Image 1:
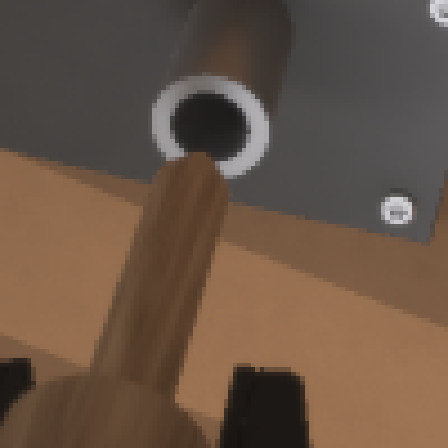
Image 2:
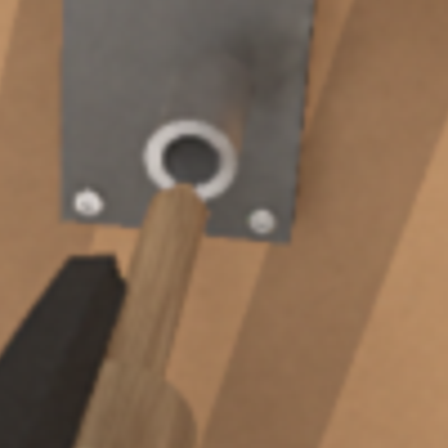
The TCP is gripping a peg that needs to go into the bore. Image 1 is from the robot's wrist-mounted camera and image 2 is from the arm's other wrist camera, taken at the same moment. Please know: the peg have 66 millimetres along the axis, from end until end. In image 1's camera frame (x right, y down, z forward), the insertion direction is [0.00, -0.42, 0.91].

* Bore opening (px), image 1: (210, 127)
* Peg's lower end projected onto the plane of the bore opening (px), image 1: (211, 125)
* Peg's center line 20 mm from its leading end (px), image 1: (167, 265)
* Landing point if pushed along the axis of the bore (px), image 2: (193, 162)
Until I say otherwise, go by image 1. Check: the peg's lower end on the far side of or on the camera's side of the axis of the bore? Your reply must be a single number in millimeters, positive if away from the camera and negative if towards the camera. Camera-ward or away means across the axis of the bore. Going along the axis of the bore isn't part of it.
0
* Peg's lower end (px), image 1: (199, 166)
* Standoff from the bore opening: 9 mm
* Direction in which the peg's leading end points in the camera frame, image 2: [0.00, -0.41, 0.91]
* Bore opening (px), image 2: (191, 161)
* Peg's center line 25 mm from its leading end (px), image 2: (153, 292)
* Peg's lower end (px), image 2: (183, 193)
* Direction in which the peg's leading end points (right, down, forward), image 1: [0.00, -0.41, 0.91]
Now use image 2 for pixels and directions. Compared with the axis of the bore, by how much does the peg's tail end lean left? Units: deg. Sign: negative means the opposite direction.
0
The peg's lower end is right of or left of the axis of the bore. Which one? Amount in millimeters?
0 mm
